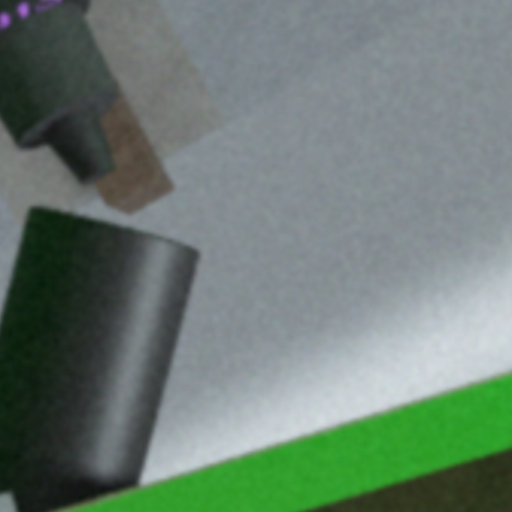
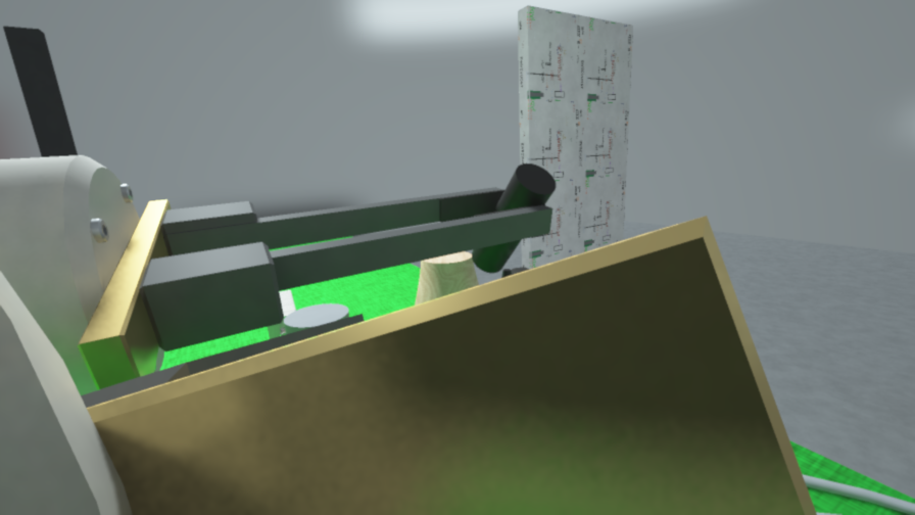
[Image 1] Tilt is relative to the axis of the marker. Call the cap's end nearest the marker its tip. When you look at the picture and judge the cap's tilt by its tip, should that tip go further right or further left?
The tip should go further left.
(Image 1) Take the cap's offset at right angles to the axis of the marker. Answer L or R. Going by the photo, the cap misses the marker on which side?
L
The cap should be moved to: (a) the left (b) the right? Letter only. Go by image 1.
b
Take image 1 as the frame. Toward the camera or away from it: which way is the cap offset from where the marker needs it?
Toward
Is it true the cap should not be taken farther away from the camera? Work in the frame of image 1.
No
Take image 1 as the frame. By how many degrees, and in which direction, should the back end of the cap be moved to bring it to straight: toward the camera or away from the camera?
5°, toward the camera
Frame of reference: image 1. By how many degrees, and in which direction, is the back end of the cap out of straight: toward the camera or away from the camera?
5°, away from the camera
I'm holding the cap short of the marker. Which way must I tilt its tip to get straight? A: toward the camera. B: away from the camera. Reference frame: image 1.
B
